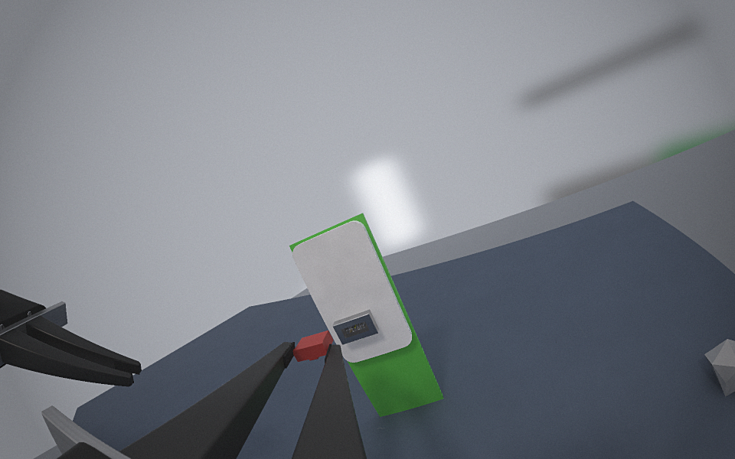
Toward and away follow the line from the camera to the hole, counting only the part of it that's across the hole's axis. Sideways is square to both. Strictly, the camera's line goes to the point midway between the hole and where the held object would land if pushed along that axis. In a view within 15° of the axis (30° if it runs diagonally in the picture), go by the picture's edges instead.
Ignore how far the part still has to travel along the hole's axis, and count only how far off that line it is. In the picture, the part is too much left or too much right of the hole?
Too much left
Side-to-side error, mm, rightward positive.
-18.3 mm
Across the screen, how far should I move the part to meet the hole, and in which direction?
18.3 mm to the right
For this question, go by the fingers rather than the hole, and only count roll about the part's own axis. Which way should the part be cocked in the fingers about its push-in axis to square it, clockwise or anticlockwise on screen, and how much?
clockwise, 23.4°
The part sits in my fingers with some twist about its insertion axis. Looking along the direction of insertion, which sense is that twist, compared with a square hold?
Counterclockwise
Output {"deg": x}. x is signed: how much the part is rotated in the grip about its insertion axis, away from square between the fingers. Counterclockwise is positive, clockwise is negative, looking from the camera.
{"deg": 23.4}
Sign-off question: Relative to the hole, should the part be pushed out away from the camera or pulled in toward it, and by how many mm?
Out away from the camera, 1.8 mm
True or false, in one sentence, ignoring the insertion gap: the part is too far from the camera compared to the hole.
False, it is not too far from the camera.
